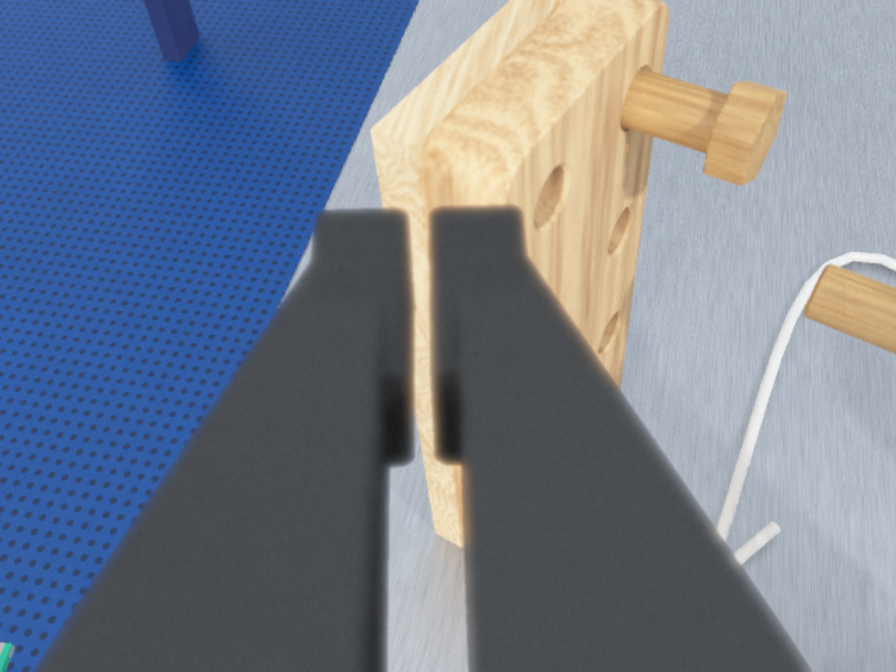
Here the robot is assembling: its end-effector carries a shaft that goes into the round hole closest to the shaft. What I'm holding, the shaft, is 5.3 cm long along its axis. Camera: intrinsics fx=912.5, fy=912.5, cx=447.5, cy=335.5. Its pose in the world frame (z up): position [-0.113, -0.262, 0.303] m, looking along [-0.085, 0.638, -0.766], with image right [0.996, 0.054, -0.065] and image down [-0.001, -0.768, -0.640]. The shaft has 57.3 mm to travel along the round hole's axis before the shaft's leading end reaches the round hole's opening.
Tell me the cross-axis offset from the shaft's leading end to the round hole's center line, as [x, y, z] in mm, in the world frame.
[3.6, 6.2, -12.8]
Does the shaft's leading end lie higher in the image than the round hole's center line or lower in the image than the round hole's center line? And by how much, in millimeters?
3.9 mm higher
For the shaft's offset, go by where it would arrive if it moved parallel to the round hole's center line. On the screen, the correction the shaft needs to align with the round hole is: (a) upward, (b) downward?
(b) downward
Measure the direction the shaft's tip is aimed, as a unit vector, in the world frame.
[-0.86, 0.51, 0.02]
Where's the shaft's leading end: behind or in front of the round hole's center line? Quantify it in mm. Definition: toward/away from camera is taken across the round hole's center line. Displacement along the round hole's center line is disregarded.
14.1 mm in front
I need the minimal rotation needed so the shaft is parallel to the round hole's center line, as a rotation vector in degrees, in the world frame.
[-1, -1, 0]
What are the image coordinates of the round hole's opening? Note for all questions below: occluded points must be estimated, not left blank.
(621, 232)
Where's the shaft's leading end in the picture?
(814, 289)
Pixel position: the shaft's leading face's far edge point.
(816, 290)
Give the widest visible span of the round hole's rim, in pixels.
52
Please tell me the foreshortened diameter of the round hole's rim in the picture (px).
14
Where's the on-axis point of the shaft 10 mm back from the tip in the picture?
(853, 304)
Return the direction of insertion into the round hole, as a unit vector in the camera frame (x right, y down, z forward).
[-0.83, -0.39, 0.39]
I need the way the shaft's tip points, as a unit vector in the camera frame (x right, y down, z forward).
[-0.83, -0.41, 0.38]
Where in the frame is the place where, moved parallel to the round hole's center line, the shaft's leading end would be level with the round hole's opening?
(613, 214)
